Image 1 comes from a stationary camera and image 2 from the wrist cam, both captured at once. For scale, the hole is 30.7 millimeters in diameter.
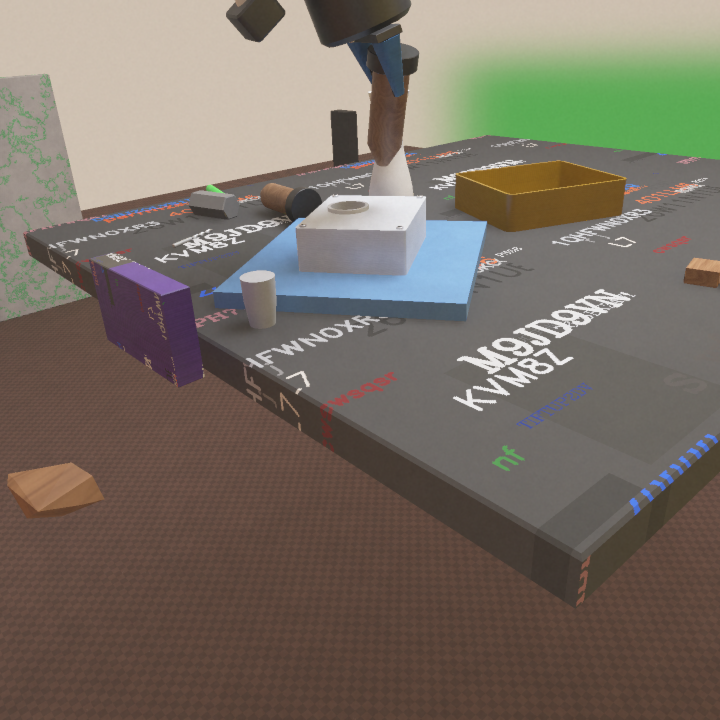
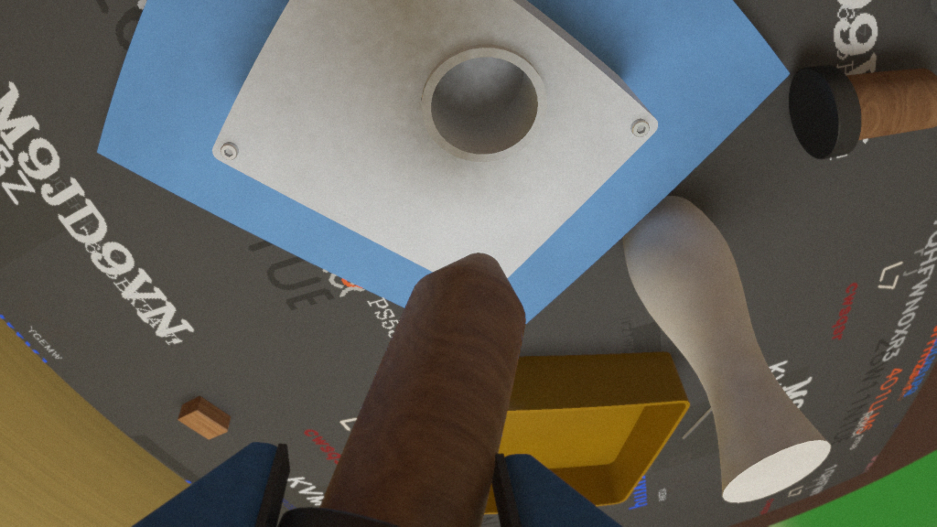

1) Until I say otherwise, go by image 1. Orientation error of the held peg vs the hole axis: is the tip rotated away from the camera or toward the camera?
Away
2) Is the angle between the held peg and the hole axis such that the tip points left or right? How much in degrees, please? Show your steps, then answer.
Tip at (382, 163)
50 mm back along its center line: (388, 105)
If it were straight, that would be at (380, 101)
The difference has a component of 6.8 px right
At about 1.22 px/mm, that's 6.8 / 1.22 = 5.6 mm
Its back end leans asin(5.6 / 50) = 6° that way, so its tip points left
Answer: Left, 6°
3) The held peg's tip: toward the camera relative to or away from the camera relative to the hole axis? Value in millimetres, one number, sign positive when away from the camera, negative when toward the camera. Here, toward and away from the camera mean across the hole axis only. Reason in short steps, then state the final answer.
Image 1: tip at (382, 163), hole at (348, 205)
Image 2: tip at (481, 268), hole at (484, 107)
Let g be the gap along the axis, d the offset away from image 1's camera, and s the offset to the right in image 1
s ≈ 31.1 mm
In image 1 it looks 33.3 mm out along the axis: 0.97 g + 0.24 d - 0.01 s = 33.3
In image 2 it looks -10.0 mm across the axis (right is positive): 0.81 d - 0.59 s = -10.0
Solving: g = 32.1 mm, d = 10.3 mm
Answer: 10.3
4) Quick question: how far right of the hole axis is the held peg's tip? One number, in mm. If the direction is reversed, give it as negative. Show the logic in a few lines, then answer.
Tip at (382, 163), hole at (348, 205)
Gap along the axis ≈ 32.0 mm
Pushed straight in, it lands at (383, 200)
Its miss has a component of 35.5 px right
Scale that way ≈ 1.14 px/mm
Offset = 35.5 / 1.14 = 31.1 mm
Answer: 31.1
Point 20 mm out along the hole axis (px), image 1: (346, 182)
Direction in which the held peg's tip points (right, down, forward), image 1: [-0.07, 0.74, 0.66]
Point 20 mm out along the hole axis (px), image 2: (491, 138)
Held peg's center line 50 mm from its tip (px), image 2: (431, 423)
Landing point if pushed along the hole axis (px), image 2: (473, 202)
